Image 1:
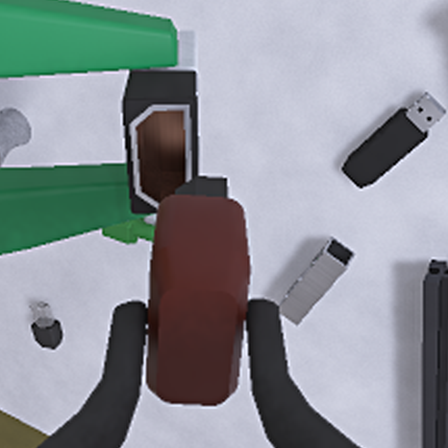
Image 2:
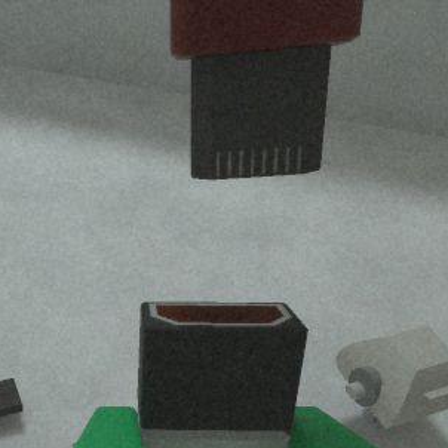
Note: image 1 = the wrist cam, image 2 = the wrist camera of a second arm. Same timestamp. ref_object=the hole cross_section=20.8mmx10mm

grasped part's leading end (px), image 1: [198, 226]
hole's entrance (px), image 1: [162, 159]
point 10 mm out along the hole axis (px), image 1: [159, 179]
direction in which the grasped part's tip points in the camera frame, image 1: [0.01, -0.51, 0.86]
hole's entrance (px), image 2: [219, 314]
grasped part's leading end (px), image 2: [254, 173]
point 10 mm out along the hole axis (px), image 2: [225, 252]
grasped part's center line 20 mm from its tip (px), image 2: [260, 26]
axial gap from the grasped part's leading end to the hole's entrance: 20.9 mm
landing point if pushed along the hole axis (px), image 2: [240, 301]
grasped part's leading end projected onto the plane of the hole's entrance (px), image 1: [198, 178]
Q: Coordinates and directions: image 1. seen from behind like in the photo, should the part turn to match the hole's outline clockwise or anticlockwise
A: anticlockwise
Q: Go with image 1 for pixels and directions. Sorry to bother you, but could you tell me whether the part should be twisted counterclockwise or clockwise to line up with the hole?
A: Counterclockwise
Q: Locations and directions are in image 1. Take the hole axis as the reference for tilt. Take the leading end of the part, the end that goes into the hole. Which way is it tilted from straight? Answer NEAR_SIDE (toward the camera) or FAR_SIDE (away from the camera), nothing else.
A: FAR_SIDE
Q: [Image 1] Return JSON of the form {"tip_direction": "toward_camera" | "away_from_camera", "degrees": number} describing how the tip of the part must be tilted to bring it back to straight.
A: {"tip_direction": "toward_camera", "degrees": 4}
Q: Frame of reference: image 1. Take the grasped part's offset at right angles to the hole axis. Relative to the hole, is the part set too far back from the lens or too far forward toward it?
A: Too far back from the lens, 4.0 mm.
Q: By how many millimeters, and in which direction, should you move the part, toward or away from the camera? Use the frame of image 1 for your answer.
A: 4.0 mm toward the camera
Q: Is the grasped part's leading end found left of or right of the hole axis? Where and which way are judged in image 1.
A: right
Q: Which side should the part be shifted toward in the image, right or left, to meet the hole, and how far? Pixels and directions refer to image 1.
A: Left, 7.8 mm
